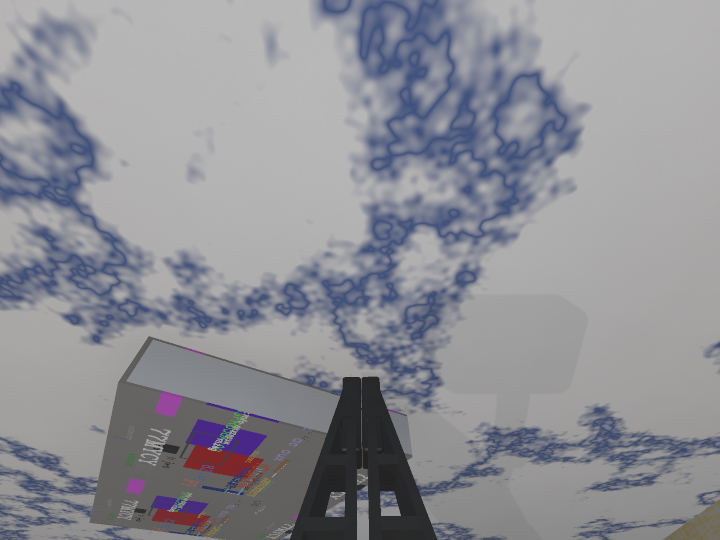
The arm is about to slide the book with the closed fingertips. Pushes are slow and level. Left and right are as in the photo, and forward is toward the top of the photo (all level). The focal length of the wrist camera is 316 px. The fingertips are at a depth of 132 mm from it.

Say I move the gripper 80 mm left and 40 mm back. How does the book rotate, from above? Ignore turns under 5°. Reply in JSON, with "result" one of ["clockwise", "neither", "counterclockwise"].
{"result": "counterclockwise"}

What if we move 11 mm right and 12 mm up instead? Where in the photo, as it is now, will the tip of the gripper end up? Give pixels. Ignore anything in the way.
(389, 416)

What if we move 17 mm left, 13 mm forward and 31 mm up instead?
(307, 454)

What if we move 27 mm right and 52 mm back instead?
(413, 443)

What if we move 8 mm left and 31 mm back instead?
(344, 424)

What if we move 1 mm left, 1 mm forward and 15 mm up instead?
(359, 421)
